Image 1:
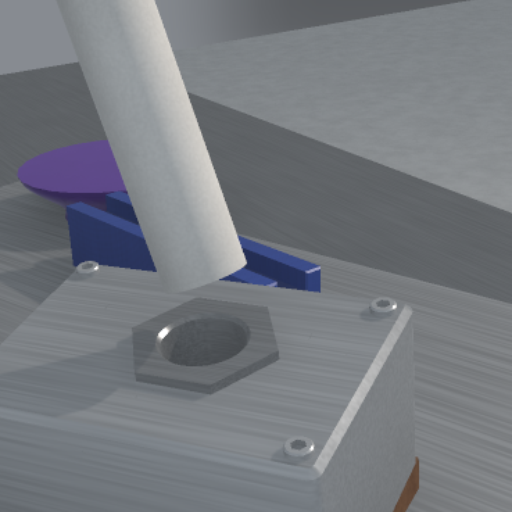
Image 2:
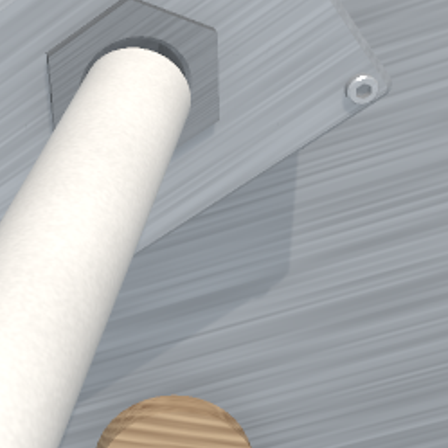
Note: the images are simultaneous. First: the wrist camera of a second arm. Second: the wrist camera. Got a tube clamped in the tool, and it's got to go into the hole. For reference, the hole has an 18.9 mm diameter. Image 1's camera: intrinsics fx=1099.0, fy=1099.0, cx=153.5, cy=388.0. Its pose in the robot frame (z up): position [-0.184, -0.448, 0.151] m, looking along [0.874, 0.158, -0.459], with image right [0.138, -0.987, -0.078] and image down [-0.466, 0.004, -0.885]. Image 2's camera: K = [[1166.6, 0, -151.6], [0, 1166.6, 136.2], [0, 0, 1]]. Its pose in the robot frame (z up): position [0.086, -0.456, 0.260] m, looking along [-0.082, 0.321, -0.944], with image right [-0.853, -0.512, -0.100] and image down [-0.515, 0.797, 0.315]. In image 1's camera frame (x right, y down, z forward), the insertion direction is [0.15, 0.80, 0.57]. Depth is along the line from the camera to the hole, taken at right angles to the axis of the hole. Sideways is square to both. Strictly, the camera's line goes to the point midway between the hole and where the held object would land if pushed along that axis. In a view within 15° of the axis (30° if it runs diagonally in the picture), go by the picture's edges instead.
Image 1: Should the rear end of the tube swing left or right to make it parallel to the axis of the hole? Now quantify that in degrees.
11° right
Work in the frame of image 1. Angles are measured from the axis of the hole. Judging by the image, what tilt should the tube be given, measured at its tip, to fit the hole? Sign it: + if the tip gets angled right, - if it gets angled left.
-11°
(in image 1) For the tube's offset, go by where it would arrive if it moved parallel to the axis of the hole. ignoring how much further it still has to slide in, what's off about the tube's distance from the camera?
it's too far
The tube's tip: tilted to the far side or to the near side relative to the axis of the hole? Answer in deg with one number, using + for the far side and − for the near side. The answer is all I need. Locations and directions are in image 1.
-21
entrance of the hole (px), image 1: [202, 338]
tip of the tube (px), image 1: [205, 277]
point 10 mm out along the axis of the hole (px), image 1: [196, 298]
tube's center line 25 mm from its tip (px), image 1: [164, 163]
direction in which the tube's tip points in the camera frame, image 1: [0.35, 0.91, 0.23]
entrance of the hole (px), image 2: [135, 89]
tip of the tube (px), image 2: [136, 97]
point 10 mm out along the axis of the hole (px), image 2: [147, 111]
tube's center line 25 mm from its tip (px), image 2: [103, 164]
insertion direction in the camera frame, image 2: [0.00, -0.43, 0.90]
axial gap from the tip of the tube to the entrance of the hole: 12.4 mm
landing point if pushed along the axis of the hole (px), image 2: [120, 69]
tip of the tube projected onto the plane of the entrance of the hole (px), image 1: [212, 326]
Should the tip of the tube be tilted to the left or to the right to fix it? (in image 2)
The tip should be tilted to the left.
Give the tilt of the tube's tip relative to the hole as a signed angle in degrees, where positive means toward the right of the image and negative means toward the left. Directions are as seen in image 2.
+22°
